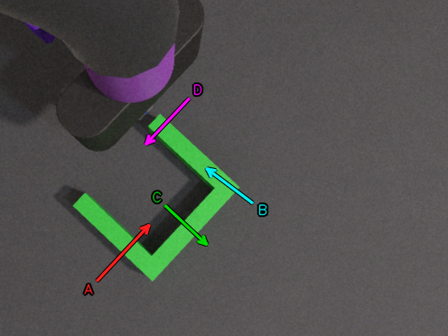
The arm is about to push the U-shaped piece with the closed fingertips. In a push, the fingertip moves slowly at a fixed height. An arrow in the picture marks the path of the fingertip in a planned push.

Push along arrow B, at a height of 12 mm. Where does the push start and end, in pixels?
From (252, 202) to (207, 168)

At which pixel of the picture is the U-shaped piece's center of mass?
(166, 206)

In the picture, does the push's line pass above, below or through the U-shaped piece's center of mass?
Above it

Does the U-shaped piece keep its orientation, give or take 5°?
No.
